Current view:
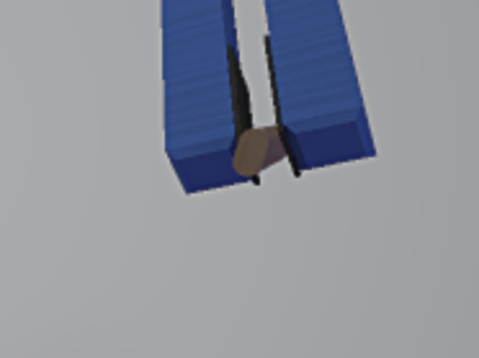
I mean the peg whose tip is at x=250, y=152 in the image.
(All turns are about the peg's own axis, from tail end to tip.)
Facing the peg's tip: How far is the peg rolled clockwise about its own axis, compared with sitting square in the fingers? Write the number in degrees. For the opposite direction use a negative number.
30
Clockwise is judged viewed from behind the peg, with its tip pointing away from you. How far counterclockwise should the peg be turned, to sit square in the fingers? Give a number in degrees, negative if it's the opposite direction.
-30
